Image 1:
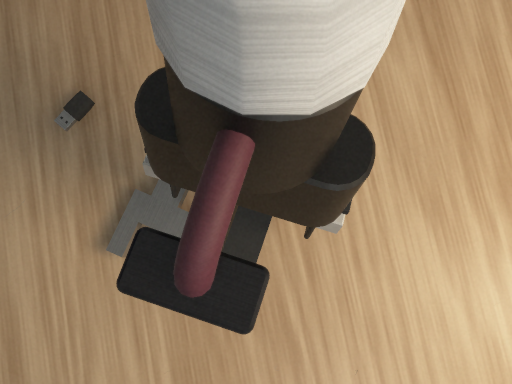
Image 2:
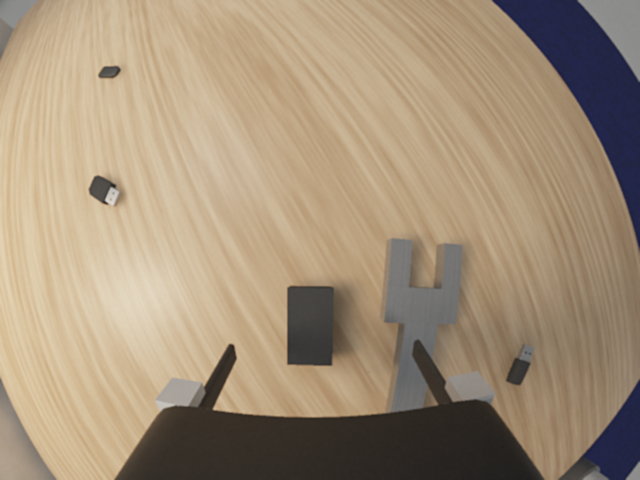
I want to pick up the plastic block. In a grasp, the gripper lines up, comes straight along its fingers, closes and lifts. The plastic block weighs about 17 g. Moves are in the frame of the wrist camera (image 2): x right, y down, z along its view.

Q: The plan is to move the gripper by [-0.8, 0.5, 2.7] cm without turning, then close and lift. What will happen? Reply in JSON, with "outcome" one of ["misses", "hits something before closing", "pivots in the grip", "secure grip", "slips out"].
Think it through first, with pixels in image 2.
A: Open fingertips: [237, 341] and [385, 340]
Their height above the table: 0.6 cm
Way in: clear.
The fingers overlap it by 1.1 cm from their tips.
Width at the pads: 2.6 cm
Once gripped, the pads press on it head-on.
Weight: about 17 g
Center of mass: [310, 325]
The pads can hold that.
Answer: {"outcome": "secure grip"}
